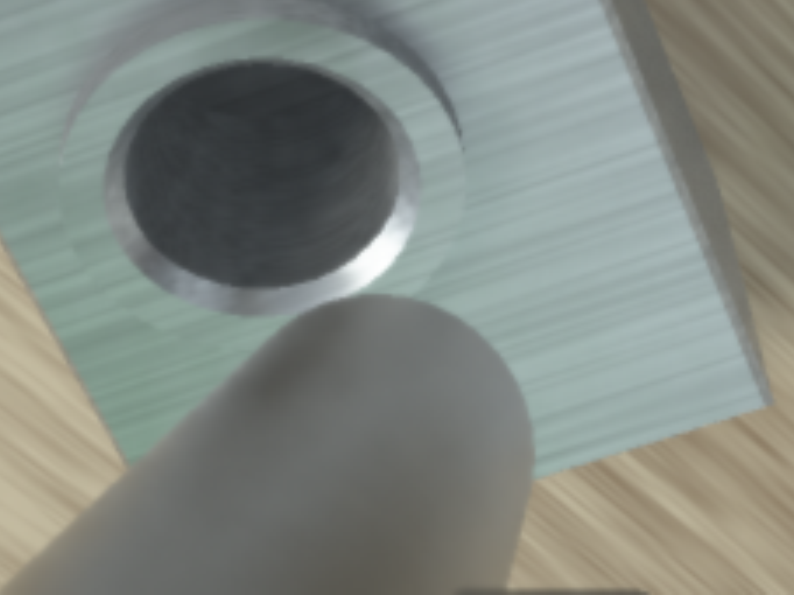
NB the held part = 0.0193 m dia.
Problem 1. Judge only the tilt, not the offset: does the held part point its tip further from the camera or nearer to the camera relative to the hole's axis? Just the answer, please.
further

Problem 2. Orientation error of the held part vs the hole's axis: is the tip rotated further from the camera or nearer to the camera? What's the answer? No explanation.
further

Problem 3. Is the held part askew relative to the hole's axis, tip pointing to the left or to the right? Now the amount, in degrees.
right, 7°

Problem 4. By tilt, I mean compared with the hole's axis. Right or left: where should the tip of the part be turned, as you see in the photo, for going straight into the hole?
left
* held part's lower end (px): [378, 452]
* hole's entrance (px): [262, 190]
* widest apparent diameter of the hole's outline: 278 px
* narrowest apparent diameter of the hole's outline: 225 px
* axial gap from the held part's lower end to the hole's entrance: 27.1 mm
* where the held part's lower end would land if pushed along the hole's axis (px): [361, 187]
